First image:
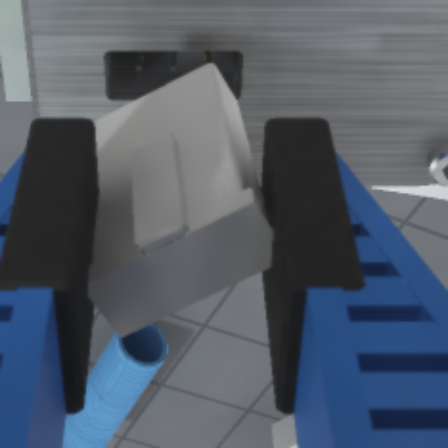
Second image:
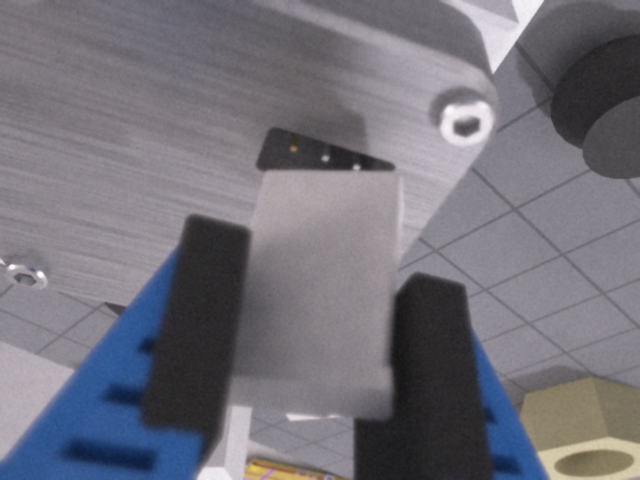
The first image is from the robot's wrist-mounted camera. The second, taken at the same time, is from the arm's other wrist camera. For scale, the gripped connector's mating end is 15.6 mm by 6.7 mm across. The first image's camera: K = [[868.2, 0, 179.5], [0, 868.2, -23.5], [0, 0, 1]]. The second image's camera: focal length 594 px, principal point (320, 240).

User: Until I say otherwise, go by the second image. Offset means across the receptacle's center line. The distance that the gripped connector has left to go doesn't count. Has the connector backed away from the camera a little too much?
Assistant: No
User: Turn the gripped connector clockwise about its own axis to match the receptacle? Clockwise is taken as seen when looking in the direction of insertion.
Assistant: Yes
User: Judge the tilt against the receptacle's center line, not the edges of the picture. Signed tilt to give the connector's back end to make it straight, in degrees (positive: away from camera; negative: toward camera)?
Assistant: -4°
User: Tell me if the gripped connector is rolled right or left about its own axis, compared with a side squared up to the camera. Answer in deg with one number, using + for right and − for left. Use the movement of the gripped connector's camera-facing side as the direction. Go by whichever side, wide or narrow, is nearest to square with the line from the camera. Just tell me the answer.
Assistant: -14
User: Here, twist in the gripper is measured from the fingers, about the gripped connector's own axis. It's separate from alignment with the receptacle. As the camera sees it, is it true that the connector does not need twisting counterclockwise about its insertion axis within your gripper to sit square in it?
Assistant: Yes
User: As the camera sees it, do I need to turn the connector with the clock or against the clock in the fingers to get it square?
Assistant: with
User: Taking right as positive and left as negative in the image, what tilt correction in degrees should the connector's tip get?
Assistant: -7°
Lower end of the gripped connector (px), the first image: (165, 112)
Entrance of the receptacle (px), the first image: (173, 75)
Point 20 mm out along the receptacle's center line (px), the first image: (172, 197)
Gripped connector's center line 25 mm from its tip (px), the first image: (185, 267)
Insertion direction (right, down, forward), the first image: [0.00, -0.50, 0.87]
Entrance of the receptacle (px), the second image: (325, 166)
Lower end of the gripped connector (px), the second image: (335, 189)
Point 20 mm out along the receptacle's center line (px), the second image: (318, 300)
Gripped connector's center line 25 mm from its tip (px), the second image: (298, 392)
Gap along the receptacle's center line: 5.0 mm
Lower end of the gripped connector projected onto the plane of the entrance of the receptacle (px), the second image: (336, 160)
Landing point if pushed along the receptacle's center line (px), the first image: (166, 85)
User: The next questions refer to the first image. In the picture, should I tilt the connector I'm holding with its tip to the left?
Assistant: No
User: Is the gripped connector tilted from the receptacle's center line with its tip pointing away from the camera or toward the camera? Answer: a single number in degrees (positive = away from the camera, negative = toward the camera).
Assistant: +6
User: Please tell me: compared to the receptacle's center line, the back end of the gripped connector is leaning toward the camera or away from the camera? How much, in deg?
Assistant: Toward, 6°
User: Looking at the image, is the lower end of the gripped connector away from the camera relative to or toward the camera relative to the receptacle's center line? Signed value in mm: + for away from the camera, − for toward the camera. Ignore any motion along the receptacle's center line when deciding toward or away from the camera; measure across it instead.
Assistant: +1.5
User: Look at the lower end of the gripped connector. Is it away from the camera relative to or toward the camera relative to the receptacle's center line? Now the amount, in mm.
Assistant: Away, 1.5 mm
